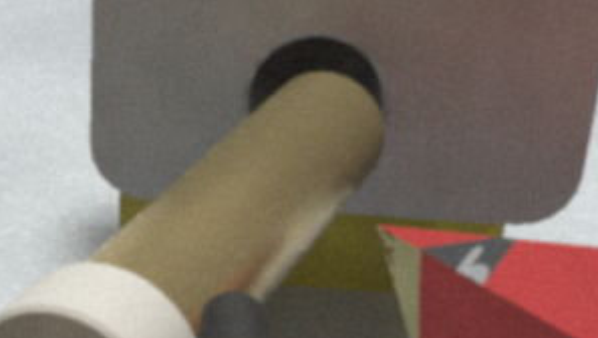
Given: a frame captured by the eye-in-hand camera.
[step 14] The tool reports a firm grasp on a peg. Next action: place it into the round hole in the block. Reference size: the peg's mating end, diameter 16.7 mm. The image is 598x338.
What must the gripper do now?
Tilt the peg's back end 18.2° right and 3.4° to the far side, pivoting on its tip. Move the peg 1.2 mm left and 1.0 mm to the near side. Then guide it straight in.
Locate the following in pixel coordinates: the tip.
[325, 132]
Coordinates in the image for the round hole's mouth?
[315, 103]
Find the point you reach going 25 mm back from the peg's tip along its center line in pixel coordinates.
[262, 196]
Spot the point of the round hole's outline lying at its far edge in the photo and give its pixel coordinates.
[317, 165]
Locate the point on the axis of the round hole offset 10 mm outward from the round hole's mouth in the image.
[315, 130]
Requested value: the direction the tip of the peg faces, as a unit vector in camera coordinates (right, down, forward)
[0.39, -0.43, 0.82]
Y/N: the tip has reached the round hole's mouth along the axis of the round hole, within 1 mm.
No
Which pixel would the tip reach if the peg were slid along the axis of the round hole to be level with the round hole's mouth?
[324, 110]
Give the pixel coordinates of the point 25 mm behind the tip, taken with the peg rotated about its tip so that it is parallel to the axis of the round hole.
[328, 209]
